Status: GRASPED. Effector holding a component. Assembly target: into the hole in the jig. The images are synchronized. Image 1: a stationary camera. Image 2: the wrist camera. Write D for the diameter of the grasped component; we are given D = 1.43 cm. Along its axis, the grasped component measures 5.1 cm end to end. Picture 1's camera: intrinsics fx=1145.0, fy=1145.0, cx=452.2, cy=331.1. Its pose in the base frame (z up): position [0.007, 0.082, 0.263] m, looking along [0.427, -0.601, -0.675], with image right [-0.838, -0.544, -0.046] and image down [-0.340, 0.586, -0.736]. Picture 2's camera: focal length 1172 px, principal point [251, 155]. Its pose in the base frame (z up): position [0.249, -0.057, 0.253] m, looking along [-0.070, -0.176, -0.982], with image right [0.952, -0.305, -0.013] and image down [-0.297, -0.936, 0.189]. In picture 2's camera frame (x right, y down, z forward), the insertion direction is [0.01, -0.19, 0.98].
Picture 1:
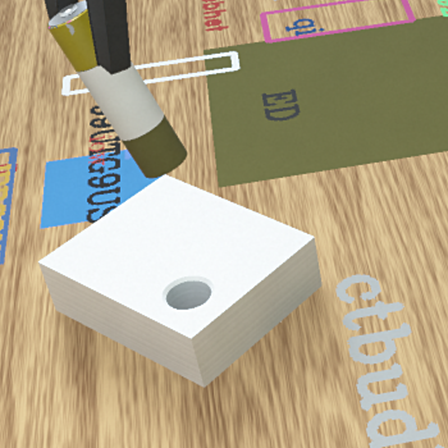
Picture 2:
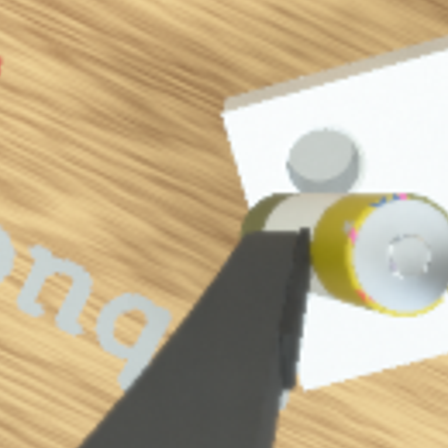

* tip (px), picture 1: [166, 164]
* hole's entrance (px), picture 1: [188, 292]
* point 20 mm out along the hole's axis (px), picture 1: [175, 244]
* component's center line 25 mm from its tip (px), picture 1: [120, 92]
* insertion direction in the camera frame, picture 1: [0.05, 0.74, 0.68]
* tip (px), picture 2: [283, 238]
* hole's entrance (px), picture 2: [323, 166]
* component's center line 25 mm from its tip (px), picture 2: [335, 245]
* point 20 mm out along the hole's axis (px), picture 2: [328, 187]
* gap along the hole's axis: 54.6 mm
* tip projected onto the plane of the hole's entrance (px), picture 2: [279, 167]
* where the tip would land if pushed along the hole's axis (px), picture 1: [202, 304]

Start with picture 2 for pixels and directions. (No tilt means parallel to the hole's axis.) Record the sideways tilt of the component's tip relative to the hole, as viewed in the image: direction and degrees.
Left, 15°

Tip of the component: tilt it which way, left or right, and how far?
15° to the right

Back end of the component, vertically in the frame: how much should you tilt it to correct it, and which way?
12°, down

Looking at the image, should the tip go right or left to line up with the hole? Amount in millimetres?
right, 8.8 mm

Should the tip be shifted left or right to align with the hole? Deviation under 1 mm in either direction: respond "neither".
right

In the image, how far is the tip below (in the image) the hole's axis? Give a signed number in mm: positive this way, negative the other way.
0.4

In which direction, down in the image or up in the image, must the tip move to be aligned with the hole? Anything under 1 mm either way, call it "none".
none

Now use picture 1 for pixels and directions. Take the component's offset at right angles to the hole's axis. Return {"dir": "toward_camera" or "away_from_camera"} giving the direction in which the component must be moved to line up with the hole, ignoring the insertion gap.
{"dir": "away_from_camera"}

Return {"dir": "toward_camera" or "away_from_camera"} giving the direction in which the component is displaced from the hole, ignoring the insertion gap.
{"dir": "toward_camera"}
